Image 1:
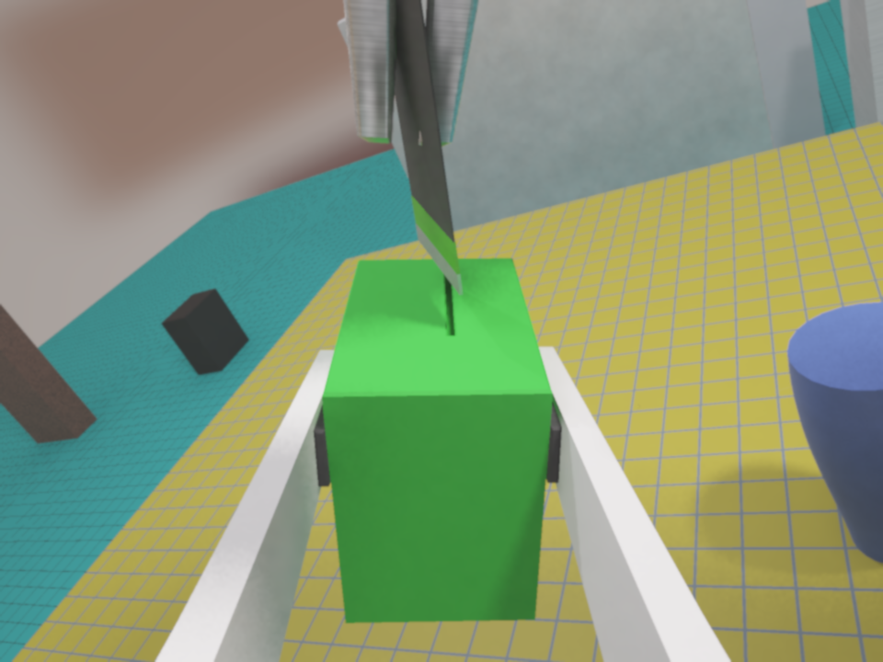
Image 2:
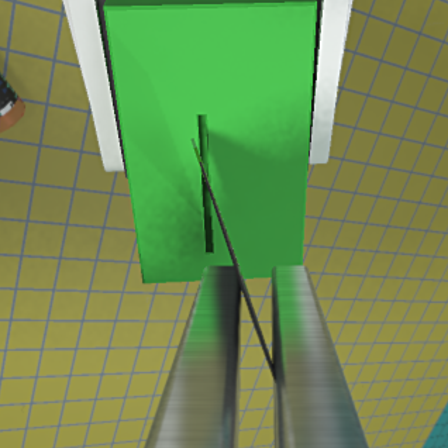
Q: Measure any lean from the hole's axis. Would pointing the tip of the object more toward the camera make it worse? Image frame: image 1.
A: No

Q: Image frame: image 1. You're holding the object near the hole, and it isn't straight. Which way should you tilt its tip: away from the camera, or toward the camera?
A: toward

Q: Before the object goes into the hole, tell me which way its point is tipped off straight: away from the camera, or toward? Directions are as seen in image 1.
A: Away

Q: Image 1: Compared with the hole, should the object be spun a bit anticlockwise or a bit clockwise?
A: clockwise

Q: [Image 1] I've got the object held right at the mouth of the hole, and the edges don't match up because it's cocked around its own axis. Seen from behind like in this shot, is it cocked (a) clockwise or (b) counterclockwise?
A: b

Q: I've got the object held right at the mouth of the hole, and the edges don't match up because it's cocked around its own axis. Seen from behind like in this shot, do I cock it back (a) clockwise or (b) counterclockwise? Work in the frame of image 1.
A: a

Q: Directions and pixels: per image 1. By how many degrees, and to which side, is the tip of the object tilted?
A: 7° to the right

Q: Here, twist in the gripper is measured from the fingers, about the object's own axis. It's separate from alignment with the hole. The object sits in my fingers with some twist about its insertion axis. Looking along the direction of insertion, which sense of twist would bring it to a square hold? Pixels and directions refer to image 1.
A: Clockwise

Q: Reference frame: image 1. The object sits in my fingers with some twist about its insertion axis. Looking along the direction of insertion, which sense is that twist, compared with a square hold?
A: Counterclockwise

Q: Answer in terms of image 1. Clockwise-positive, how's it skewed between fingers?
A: -16°

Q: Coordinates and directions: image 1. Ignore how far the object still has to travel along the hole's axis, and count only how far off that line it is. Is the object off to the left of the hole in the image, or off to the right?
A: It's off to the left.

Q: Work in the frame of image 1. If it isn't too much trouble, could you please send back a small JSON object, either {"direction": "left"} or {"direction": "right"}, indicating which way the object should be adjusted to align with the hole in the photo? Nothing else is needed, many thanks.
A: {"direction": "right"}

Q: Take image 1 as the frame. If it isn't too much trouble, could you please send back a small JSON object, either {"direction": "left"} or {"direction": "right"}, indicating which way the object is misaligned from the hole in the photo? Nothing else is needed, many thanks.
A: {"direction": "left"}
